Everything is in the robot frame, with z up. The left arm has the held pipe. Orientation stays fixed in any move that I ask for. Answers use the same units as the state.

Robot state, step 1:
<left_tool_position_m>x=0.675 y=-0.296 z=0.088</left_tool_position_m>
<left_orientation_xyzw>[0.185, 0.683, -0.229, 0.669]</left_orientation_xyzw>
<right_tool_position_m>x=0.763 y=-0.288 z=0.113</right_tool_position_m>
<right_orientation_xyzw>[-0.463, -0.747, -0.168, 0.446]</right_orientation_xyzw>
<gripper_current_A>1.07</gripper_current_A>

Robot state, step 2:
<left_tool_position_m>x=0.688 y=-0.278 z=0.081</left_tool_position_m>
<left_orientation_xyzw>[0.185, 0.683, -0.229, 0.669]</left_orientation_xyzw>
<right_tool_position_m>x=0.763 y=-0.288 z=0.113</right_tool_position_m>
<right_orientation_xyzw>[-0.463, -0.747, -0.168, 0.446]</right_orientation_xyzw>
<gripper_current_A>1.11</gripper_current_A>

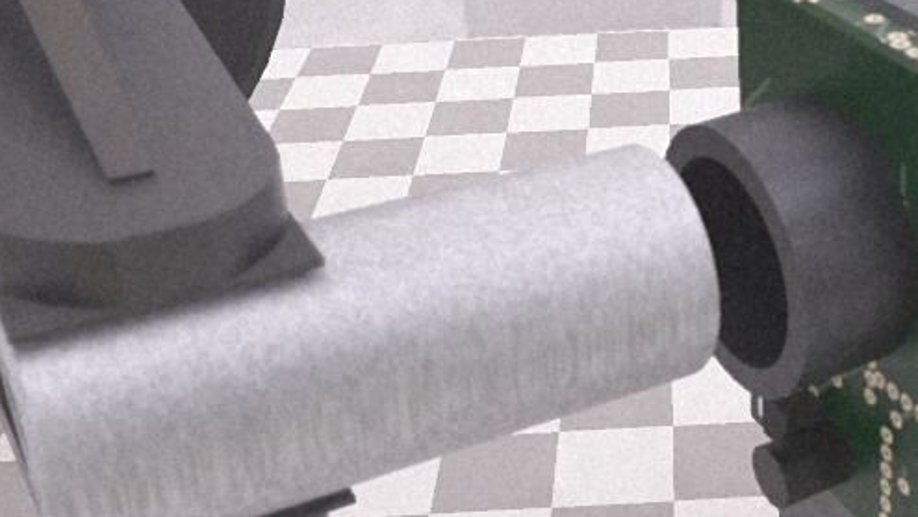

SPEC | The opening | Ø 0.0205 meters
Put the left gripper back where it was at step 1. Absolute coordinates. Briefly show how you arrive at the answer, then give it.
Now at x=0.688 y=-0.278 z=0.081
Move by x=-0.013 y=-0.018 z=0.007
x: 0.688 - 0.013 = 0.675
y: -0.278 - 0.018 = -0.296
z: 0.081 + 0.007 = 0.088
=> x=0.675 y=-0.296 z=0.088
